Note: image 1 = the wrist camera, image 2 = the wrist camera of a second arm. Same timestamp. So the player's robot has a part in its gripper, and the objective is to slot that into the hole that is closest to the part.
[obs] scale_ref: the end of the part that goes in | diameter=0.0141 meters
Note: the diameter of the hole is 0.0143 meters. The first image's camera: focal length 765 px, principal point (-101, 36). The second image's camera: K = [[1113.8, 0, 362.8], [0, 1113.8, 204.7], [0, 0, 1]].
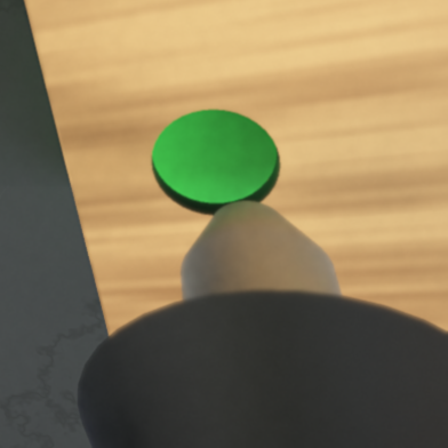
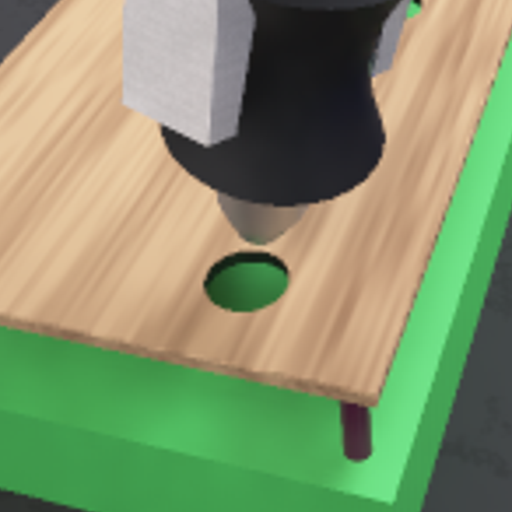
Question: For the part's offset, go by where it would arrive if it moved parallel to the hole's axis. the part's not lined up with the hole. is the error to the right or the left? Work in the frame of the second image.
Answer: to the right

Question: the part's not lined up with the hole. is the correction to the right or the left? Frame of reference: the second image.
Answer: to the left

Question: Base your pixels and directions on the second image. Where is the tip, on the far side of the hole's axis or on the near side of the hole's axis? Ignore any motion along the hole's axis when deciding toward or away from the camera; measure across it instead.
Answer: far side

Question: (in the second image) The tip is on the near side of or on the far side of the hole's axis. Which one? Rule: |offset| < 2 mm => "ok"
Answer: ok

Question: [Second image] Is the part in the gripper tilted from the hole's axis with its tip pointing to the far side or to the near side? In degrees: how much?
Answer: 6° to the far side
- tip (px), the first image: (247, 226)
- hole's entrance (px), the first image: (214, 163)
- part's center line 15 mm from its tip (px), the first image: (267, 345)
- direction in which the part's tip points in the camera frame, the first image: [0.24, -0.53, 0.81]
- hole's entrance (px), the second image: (247, 280)
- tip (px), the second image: (258, 228)
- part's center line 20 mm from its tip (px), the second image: (271, 138)
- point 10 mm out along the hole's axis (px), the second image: (240, 236)
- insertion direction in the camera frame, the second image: [0.04, 0.74, 0.67]
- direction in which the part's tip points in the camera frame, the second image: [-0.17, 0.68, 0.71]
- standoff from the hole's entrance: 10.3 mm
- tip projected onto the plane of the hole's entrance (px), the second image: (264, 273)
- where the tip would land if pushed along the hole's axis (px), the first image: (238, 178)

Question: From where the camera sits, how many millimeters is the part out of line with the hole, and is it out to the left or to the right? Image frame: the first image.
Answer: 2.4 mm, to the right

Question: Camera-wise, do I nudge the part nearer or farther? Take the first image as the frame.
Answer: nearer

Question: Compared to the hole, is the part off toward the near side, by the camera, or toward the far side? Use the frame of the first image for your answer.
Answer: Toward the far side, 2.2 mm.
